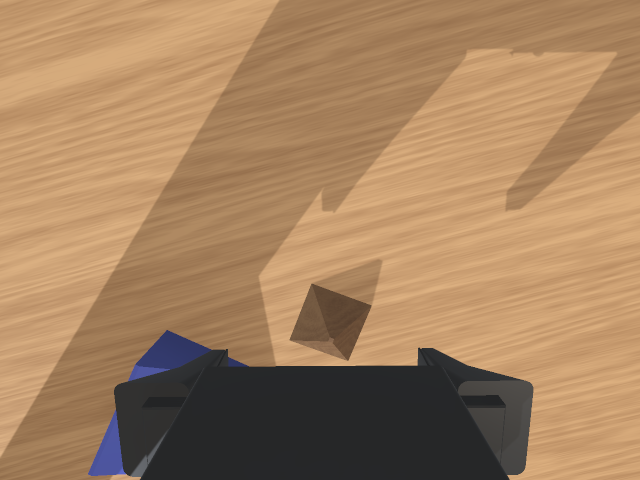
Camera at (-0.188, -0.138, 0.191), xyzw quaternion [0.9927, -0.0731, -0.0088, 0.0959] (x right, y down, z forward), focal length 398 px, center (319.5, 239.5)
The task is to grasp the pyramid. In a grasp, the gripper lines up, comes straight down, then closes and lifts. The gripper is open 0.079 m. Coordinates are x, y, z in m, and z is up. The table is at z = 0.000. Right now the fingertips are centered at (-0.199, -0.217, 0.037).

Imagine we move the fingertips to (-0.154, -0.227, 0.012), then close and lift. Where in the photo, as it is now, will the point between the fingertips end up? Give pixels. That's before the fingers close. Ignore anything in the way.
(418, 338)

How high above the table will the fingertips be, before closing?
0.012 m

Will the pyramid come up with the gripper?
No

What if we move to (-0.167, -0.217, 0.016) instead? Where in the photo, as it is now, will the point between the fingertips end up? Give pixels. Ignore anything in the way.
(390, 327)
